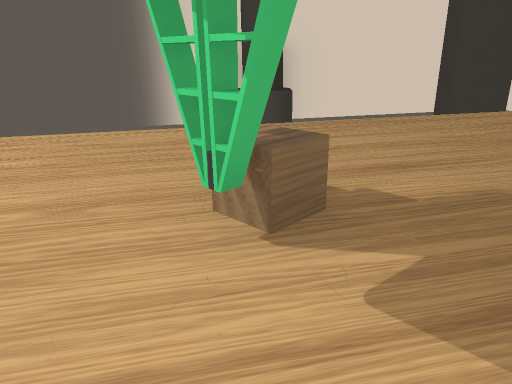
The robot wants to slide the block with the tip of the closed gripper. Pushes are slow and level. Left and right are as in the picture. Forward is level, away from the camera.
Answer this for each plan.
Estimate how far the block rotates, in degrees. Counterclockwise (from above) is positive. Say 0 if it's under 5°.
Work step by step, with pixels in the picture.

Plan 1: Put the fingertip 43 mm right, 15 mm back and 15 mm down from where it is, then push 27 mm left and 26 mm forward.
Center of mass: (269, 173)
Path: (336, 236) to (263, 209)
Looking along the push, its line passes 18 mm left of the center of mass.
Pushing on the left turns it clockwise.
Answer: -32
